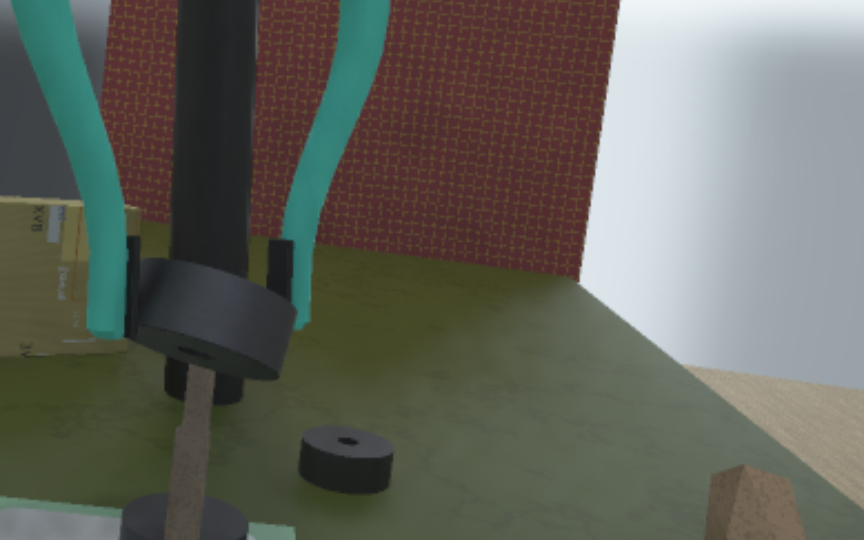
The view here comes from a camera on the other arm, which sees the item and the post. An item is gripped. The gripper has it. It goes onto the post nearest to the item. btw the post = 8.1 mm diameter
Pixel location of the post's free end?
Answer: (193, 430)
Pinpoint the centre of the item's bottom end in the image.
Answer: (196, 353)
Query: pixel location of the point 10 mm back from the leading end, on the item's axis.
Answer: (209, 311)
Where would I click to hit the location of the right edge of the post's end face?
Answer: (211, 432)
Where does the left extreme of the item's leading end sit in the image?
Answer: (114, 328)
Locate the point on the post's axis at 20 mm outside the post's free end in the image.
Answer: (202, 345)
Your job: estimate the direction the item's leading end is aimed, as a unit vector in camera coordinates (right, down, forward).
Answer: [-0.29, 0.91, -0.30]
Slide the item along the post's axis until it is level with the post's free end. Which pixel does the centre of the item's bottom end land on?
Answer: (187, 433)
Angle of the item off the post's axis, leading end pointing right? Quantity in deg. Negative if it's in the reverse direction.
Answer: -11
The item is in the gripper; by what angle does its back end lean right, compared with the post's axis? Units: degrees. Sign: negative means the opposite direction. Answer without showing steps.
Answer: 11
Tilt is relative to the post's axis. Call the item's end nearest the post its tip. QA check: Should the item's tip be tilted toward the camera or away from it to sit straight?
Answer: The tip should be tilted 23° away from the camera.
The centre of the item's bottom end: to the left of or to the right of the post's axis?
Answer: left
